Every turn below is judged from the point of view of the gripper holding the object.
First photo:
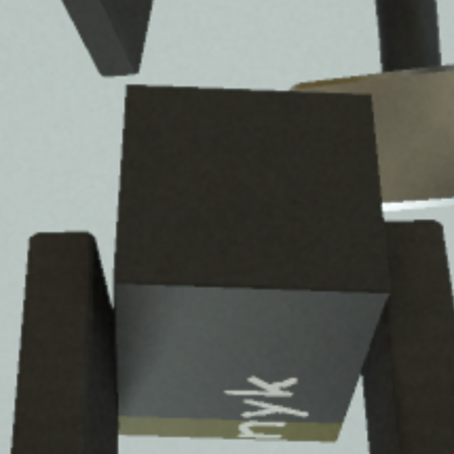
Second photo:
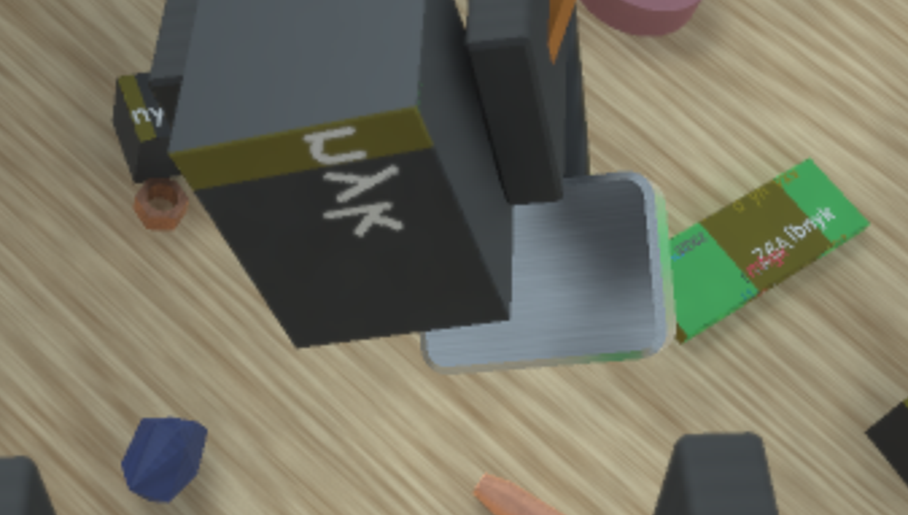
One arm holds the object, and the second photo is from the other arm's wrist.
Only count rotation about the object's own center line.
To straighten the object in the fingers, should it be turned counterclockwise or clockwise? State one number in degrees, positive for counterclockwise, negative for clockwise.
5

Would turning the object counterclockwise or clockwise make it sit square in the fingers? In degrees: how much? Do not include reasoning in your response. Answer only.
5° counterclockwise
